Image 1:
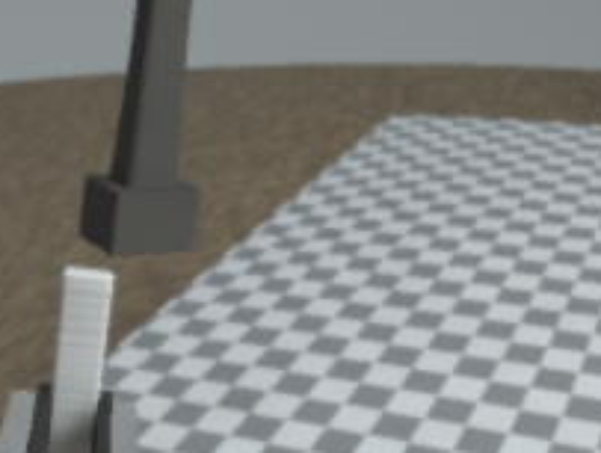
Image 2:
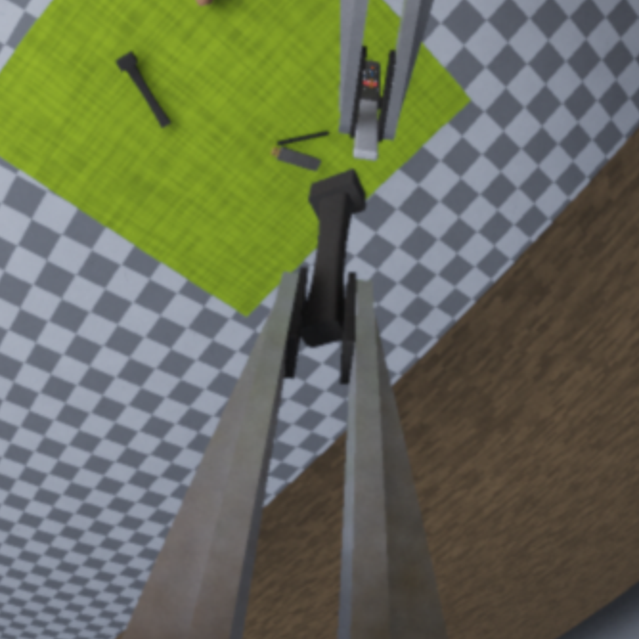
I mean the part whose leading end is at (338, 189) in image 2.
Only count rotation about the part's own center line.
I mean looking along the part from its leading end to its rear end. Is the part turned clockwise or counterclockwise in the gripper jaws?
Clockwise
